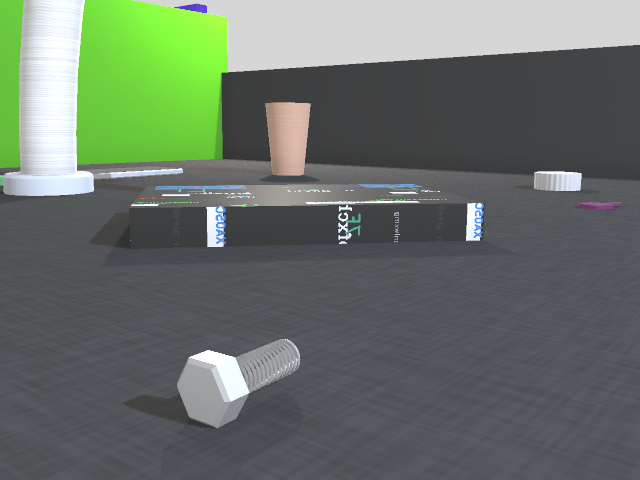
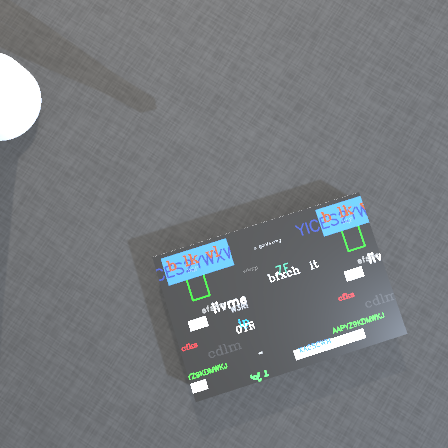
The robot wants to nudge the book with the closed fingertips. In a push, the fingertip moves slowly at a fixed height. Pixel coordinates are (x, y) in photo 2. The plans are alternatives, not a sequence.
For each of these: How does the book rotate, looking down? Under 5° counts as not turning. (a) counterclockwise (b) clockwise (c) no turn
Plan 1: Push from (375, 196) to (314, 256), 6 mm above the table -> c
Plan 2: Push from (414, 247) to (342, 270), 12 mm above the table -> c
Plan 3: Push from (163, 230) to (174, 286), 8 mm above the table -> a
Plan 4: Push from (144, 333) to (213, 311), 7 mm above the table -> c
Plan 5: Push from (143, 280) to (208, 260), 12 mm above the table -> b
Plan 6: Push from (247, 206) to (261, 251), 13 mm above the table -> c
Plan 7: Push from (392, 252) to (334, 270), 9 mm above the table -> c
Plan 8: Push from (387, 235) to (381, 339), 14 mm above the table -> b
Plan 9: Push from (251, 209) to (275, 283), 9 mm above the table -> c
